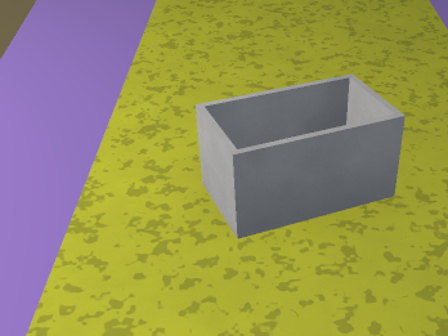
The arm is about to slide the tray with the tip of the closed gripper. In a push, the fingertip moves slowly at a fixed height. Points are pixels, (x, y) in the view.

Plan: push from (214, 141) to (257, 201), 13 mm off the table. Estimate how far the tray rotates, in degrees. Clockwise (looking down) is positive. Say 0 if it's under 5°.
-47
